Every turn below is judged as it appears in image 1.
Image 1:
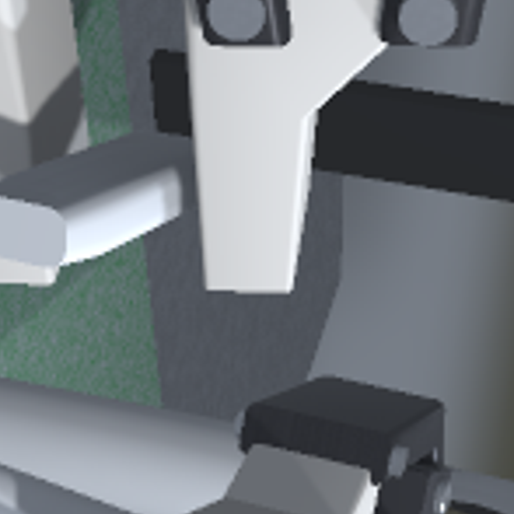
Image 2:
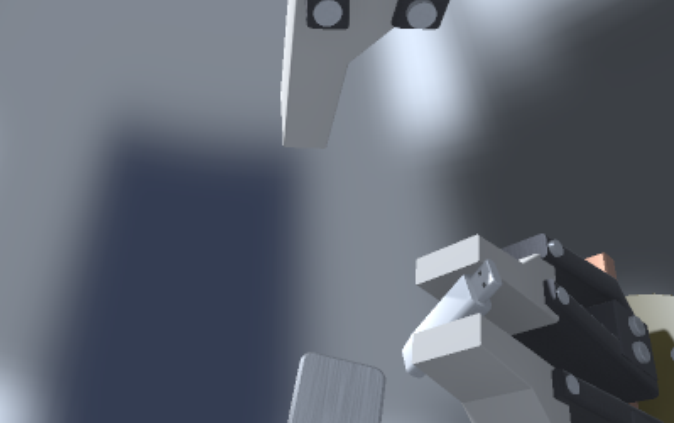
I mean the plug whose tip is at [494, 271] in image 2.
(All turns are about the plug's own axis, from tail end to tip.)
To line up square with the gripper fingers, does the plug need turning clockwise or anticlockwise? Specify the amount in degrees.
Anticlockwise, 6°

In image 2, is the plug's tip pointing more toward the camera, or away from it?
Toward
